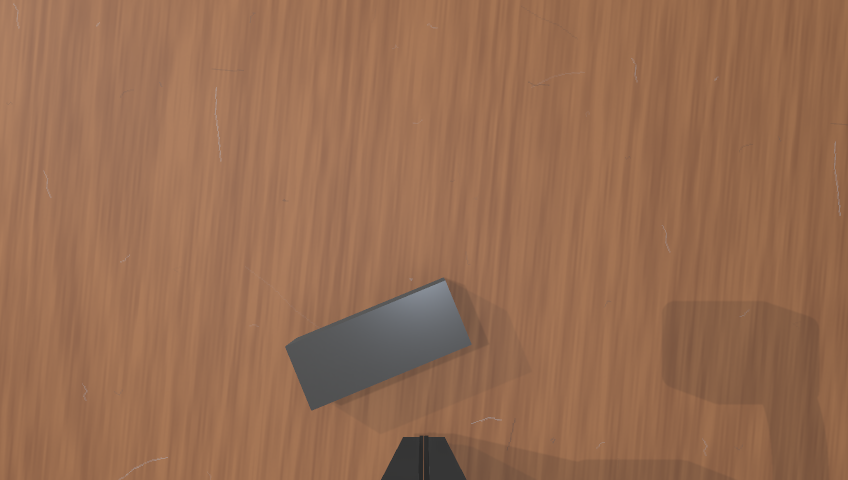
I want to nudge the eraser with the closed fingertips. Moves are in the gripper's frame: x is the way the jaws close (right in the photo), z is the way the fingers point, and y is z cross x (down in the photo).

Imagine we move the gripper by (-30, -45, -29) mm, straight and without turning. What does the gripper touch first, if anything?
Nothing

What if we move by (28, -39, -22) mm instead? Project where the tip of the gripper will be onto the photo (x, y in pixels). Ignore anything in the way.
(528, 340)

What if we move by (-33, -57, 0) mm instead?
(320, 266)
